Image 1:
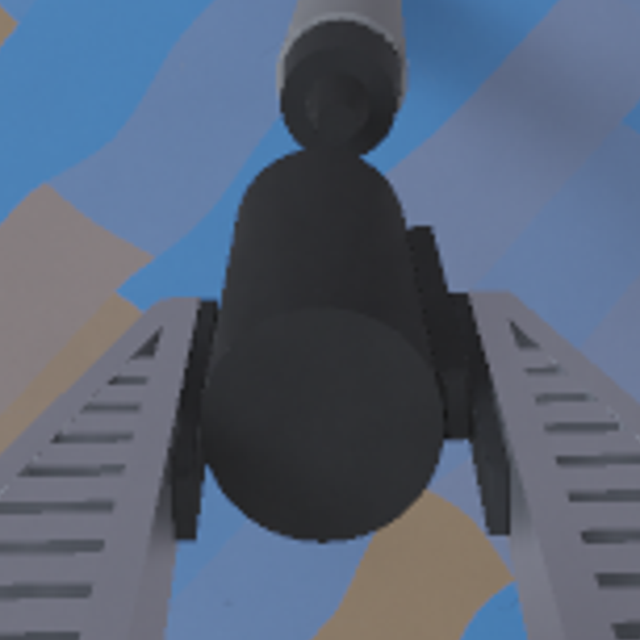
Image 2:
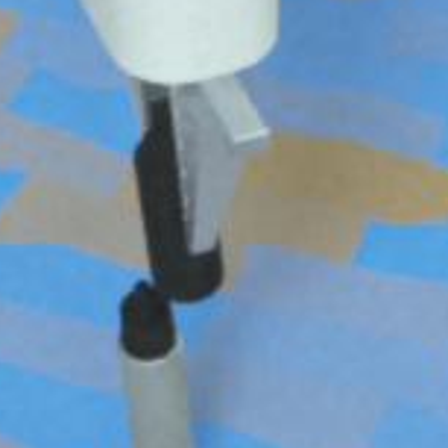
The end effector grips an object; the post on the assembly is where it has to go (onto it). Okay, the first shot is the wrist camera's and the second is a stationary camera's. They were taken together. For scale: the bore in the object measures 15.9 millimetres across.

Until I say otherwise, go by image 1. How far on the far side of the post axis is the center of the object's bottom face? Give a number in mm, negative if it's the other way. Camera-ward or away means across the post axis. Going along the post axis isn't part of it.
11.7
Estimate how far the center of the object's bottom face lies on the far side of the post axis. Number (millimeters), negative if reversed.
11.7
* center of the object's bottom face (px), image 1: (320, 230)
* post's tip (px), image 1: (336, 123)
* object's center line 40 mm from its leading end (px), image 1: (321, 405)
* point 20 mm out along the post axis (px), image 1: (329, 182)
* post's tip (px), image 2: (142, 286)
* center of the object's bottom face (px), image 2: (188, 276)
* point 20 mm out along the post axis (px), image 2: (135, 234)
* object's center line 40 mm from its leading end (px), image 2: (172, 164)
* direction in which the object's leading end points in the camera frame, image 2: [0.10, 0.76, 0.64]
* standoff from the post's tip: 0.6 mm
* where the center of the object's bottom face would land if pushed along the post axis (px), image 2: (188, 277)
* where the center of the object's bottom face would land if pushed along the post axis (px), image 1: (320, 228)
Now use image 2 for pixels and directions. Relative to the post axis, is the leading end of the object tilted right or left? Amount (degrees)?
right, 1°
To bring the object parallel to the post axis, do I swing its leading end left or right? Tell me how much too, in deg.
left, 1°
